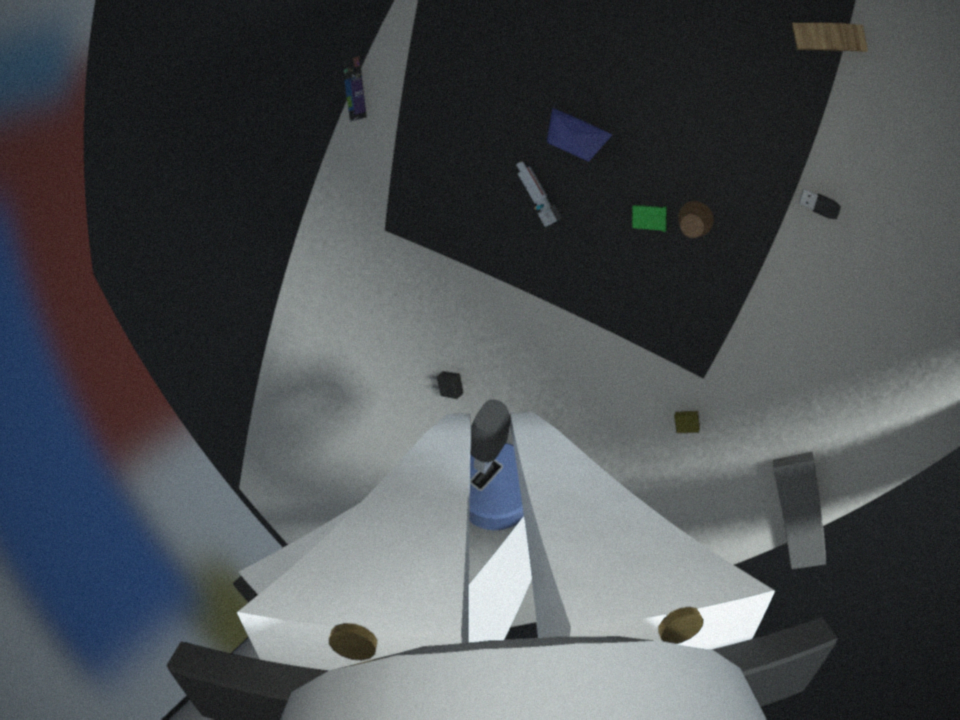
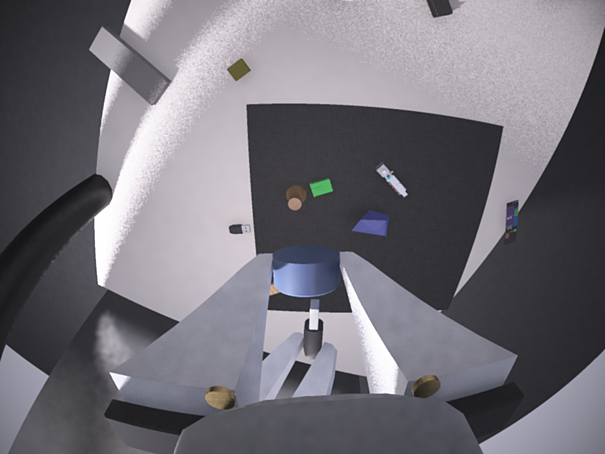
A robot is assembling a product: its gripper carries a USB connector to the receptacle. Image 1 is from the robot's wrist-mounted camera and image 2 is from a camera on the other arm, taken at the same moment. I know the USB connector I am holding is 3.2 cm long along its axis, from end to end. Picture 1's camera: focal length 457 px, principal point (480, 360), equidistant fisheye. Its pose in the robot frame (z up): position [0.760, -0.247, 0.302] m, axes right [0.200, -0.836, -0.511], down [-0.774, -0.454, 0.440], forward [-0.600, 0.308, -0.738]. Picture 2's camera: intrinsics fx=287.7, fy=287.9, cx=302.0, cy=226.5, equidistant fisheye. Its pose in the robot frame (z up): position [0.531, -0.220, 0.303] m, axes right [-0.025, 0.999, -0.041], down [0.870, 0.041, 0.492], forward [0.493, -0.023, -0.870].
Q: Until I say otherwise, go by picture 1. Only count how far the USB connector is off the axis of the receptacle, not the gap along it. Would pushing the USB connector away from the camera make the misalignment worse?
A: Yes
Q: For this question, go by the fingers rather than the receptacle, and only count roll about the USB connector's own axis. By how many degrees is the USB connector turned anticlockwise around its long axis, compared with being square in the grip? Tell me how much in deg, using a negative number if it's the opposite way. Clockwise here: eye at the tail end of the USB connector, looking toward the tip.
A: -31
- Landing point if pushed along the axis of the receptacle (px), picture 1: (488, 470)
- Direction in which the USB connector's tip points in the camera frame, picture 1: [-0.02, 0.59, 0.80]
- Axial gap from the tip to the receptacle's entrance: 1.14 cm
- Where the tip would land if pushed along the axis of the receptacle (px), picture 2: (314, 283)
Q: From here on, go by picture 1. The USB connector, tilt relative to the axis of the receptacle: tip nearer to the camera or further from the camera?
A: Further
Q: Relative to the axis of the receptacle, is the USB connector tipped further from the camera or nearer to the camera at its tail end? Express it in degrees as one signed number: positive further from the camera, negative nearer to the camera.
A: -2
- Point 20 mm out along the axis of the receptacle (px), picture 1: (485, 450)
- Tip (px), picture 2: (314, 303)
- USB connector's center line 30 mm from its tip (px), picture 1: (490, 417)
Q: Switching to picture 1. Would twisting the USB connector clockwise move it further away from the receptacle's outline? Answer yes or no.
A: No
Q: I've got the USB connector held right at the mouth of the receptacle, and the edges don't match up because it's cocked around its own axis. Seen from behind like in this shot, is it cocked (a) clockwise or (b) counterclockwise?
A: b
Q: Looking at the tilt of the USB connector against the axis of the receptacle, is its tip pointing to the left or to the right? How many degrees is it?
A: Left, 3 deg
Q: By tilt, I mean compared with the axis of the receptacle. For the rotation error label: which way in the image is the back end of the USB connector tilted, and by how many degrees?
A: Right, 3°
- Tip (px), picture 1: (487, 458)
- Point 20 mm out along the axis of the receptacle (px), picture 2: (314, 319)
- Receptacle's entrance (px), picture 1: (486, 474)
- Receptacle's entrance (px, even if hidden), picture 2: (314, 284)
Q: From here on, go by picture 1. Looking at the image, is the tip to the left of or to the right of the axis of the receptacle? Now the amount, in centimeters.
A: Right, 0.07 cm
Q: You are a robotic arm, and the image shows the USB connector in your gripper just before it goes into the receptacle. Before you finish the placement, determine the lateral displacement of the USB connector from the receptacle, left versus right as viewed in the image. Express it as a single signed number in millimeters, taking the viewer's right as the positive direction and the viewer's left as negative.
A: +0.7 mm
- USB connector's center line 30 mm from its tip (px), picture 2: (312, 351)
